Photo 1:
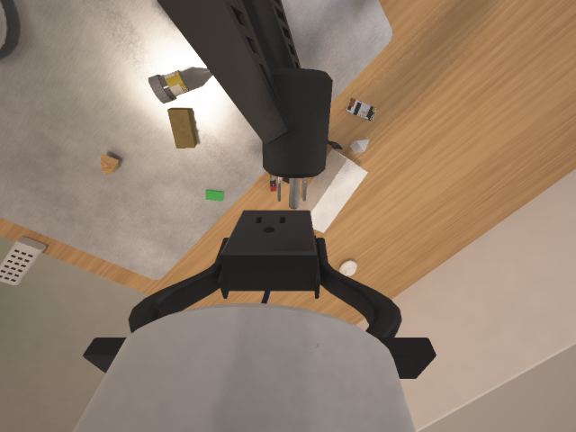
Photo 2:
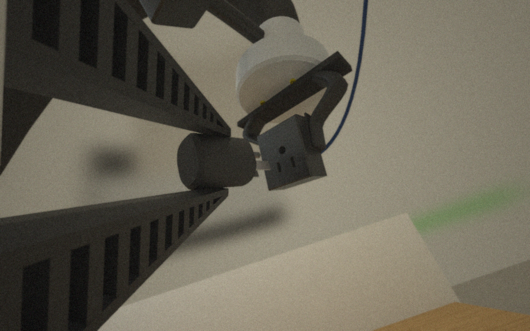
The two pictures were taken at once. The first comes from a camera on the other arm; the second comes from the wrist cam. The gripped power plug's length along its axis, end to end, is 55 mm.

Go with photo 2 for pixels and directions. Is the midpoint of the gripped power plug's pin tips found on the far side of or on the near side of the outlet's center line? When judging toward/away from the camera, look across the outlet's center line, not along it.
far side
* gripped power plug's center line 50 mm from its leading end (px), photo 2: (195, 161)
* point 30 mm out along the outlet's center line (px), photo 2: (253, 155)
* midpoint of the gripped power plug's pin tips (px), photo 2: (261, 162)
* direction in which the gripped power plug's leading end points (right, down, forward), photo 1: [-0.03, 0.91, 0.41]
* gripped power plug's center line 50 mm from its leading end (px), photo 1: (295, 88)
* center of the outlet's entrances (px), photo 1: (269, 224)

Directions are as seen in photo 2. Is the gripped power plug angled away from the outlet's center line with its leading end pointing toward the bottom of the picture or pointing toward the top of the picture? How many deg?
up, 1.2°
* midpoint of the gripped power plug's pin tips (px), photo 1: (292, 202)

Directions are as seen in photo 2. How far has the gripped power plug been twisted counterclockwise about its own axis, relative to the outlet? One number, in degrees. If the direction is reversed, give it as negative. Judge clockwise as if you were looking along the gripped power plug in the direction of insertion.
7.2
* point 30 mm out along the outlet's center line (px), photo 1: (266, 166)
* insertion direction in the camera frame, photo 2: [0.69, 0.02, 0.72]
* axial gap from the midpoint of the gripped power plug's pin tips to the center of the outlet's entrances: 12 mm

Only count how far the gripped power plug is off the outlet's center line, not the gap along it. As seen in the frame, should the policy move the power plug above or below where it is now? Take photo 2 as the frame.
Above
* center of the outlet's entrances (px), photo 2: (283, 157)

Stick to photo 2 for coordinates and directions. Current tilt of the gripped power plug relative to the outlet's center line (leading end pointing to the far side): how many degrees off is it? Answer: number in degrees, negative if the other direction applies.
-1.4
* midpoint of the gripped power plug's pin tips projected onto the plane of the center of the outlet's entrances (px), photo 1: (292, 223)
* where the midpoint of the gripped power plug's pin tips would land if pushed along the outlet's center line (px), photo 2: (272, 163)

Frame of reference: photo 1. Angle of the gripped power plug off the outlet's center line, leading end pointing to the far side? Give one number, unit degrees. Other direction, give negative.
-0.4
